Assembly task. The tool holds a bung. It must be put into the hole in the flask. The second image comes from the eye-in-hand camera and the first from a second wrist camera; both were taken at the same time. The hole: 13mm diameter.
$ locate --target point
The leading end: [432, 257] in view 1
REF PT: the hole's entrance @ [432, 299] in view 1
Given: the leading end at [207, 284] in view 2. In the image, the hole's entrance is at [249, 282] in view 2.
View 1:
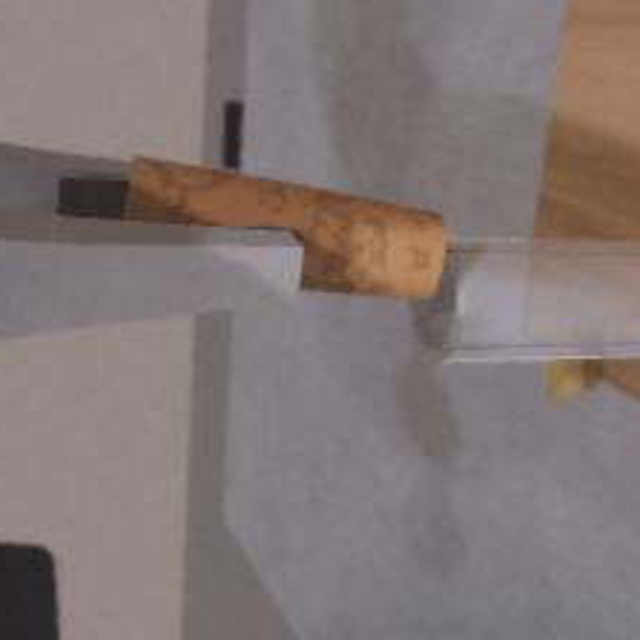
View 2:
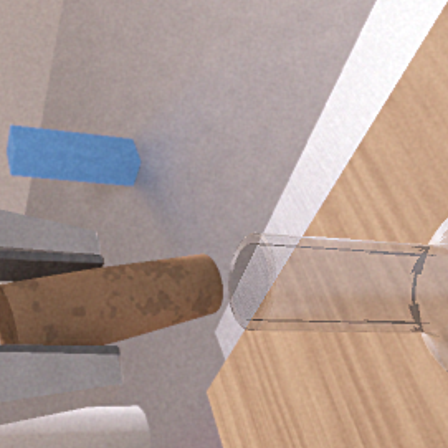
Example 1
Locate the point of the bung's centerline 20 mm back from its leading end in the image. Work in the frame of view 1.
[271, 233]
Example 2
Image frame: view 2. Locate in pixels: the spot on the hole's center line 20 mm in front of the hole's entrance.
[137, 277]
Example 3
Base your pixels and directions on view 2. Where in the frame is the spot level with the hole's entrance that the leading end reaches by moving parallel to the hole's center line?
[225, 284]
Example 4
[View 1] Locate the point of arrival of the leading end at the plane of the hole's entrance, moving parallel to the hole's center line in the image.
[458, 257]
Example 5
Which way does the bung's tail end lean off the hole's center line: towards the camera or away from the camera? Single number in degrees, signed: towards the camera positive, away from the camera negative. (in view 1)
-11
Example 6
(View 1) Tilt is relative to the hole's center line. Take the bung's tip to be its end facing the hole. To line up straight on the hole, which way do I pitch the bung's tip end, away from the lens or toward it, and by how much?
Away from the lens, 11°
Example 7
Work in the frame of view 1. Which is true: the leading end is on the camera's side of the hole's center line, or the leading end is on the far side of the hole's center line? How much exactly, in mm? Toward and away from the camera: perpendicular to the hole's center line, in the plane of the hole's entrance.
7.1 mm to the camera's side
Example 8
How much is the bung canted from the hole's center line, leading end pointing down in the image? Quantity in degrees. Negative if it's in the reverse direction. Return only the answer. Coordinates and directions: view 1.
8
